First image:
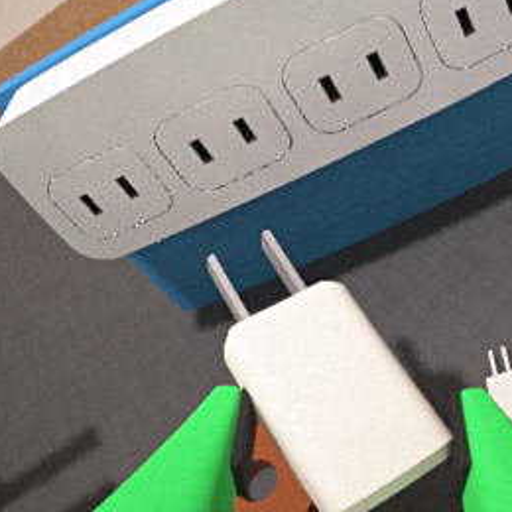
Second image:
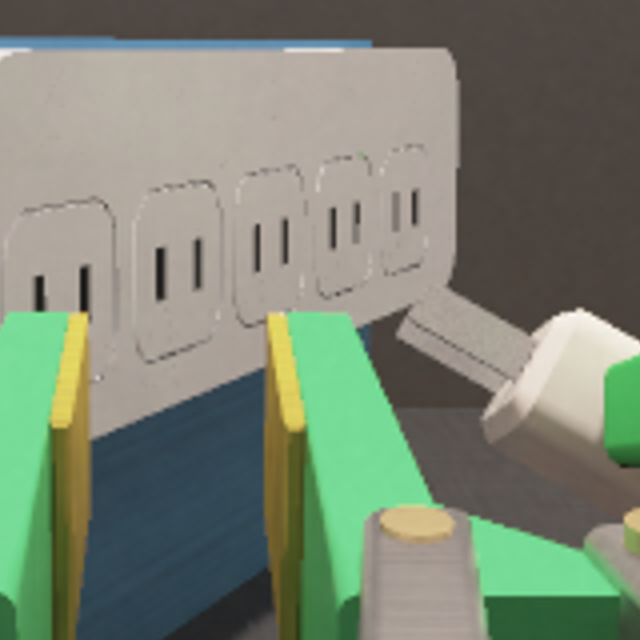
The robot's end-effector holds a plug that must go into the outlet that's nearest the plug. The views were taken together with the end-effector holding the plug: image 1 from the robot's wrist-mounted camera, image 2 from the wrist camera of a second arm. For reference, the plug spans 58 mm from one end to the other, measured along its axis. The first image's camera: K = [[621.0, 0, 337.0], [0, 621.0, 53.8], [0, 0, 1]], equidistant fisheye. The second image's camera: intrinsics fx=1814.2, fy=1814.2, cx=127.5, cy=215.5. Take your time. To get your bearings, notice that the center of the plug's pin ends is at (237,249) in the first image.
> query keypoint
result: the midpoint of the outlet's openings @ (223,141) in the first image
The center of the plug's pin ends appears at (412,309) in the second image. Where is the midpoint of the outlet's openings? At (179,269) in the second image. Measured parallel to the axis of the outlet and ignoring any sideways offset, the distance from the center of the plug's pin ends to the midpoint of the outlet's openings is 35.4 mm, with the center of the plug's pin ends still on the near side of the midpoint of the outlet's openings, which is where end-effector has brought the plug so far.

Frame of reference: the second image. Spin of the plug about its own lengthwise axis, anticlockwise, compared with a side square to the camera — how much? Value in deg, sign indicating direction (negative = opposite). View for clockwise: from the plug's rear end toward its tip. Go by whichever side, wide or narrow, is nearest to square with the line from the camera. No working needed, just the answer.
-14
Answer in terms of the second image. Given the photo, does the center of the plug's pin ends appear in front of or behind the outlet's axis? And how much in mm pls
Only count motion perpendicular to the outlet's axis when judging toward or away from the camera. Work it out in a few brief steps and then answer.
The second image: tip at (412,309), outlet at (179,269)
The first image: tip at (237,249), outlet at (223,141)
Let g be the gap along the axis, d the offset away from the second image's camera, and s the offset downward in the second image
s ≈ 3.8 mm
In the second image it looks 33.0 mm out along the axis: 0.91 g + 0.41 d = 33.0
In the first image it looks 3.2 mm across the axis (right is positive): 0.91 d + 0.41 s = 3.2
Solving: g = 35.5 mm, d = 1.8 mm
Answer: 1.8 mm behind
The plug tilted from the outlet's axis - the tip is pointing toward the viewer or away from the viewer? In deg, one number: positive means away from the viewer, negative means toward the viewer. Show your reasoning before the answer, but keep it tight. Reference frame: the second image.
If it were straight, the plug would be seen about 73° from end-on
It's seen about 92° from end-on
Its rear end leans 92 - 73 = 19° away from the viewer, so its tip points toward the viewer
Answer: -19
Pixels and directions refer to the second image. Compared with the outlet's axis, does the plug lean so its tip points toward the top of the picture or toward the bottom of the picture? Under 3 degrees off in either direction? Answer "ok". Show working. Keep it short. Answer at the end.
Tip at (412,309)
20 mm back along its center line: (538,382)
If it were straight, that would be at (555,318)
The difference has a component of 65.6 px toward the bottom of the picture
At about 7.29 px/mm, that's 65.6 / 7.29 = 9.0 mm
Its rear end leans asin(9.0 / 20) = 27° that way, so its tip points toward the top of the picture
Answer: Up
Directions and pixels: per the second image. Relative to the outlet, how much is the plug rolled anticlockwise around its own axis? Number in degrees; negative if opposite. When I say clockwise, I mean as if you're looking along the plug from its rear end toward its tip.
-27
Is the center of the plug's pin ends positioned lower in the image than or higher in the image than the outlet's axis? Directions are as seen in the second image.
Lower
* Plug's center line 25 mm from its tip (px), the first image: (300,349)
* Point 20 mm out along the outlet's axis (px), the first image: (222,192)
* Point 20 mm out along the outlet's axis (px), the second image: (306,276)
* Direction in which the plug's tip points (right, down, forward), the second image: [-0.86, -0.50, 0.12]
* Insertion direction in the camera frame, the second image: [-0.90, -0.04, 0.44]
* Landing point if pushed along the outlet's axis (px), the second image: (183,295)
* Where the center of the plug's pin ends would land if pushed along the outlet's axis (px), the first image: (235,150)
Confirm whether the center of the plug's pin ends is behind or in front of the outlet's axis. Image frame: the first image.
Behind
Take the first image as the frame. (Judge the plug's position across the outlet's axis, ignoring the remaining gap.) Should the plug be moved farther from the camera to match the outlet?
No
